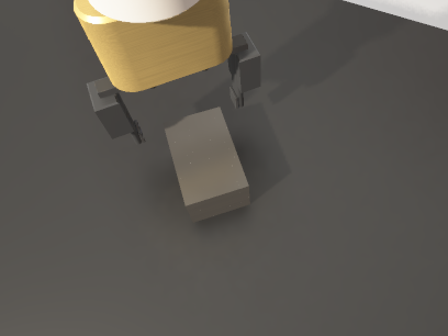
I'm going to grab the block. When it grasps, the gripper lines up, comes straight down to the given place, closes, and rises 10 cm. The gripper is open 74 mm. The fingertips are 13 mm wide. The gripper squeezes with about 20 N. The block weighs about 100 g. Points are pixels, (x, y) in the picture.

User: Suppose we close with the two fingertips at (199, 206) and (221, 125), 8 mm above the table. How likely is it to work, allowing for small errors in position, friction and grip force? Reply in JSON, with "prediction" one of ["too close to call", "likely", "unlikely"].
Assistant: {"prediction": "unlikely"}
